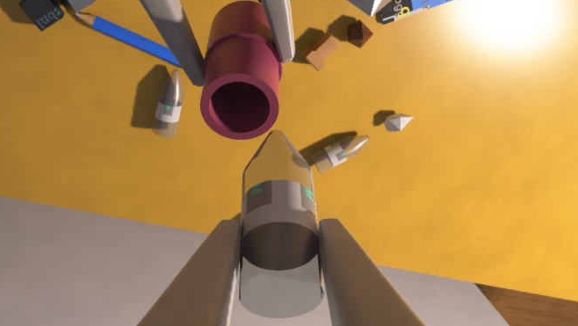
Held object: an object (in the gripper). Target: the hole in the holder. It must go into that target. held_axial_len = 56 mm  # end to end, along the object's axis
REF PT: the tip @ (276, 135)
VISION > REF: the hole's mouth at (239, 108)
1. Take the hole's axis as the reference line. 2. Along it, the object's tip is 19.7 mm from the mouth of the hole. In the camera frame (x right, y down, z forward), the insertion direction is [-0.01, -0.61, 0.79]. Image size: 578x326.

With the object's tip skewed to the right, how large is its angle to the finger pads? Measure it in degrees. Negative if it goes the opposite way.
-1

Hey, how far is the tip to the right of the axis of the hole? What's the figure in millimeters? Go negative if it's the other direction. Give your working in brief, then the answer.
Tip at (276, 135), hole at (239, 108)
Gap along the axis ≈ 19.7 mm
Pushed straight in, it lands at (276, 101)
Its miss has a component of 36.3 px to the right
Scale that way ≈ 3.0 px/mm
Offset = 36.3 / 3.0 = 12.1 mm
Answer: 12.1

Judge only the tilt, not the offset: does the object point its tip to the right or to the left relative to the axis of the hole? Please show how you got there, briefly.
Tip at (276, 135)
50 mm back along its center line: (280, 273)
If it were straight, that would be at (276, 260)
The difference has a component of 5.5 px to the right
At about 4.2 px/mm, that's 5.5 / 4.2 = 1.3 mm
Its tail end leans asin(1.3 / 50) = 1° that way, so its tip points to the left
Answer: left

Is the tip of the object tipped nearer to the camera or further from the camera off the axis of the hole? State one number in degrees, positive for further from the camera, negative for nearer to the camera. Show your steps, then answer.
If it were straight, the object would be seen about 36° from end-on
It's seen about 42° from end-on
Its tail end leans 42 - 36 = 6° further from the camera, so its tip points nearer to the camera
Answer: -6

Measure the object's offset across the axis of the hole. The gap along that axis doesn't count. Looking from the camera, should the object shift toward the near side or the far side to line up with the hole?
Far side

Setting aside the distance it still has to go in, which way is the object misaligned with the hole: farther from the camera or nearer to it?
Nearer

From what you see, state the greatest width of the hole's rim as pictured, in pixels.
61

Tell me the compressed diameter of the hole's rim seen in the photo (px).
51

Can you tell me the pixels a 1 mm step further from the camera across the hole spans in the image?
2.5

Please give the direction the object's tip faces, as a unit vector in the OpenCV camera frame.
[-0.03, -0.69, 0.72]

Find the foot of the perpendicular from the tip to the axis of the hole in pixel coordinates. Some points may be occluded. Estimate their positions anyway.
(236, 143)
